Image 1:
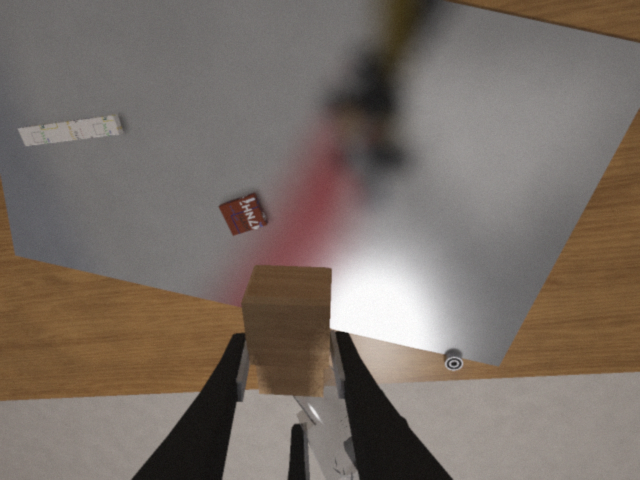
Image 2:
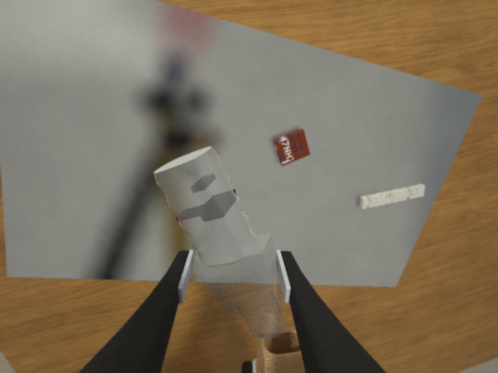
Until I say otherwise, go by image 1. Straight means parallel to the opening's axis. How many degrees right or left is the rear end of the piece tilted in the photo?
24° right.
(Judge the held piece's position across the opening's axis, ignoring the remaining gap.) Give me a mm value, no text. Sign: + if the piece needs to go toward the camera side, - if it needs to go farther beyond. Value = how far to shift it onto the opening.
2.9
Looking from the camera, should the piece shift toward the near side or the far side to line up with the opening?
Near side
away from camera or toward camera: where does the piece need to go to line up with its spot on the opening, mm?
toward camera, 2.9 mm
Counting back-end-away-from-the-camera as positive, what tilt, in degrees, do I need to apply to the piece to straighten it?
2 degrees
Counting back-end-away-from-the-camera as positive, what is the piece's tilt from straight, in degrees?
-2 degrees
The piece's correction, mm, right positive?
-6.2 mm
